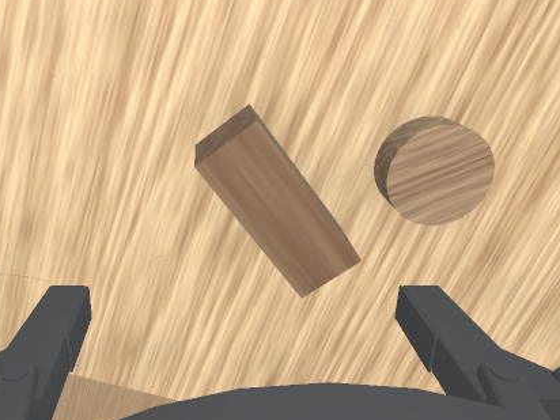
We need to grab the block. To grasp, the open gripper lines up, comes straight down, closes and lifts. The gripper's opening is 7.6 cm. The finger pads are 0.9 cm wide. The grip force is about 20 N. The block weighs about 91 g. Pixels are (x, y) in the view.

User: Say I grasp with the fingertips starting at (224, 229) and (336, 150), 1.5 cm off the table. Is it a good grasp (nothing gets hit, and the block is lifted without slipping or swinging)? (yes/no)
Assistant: yes
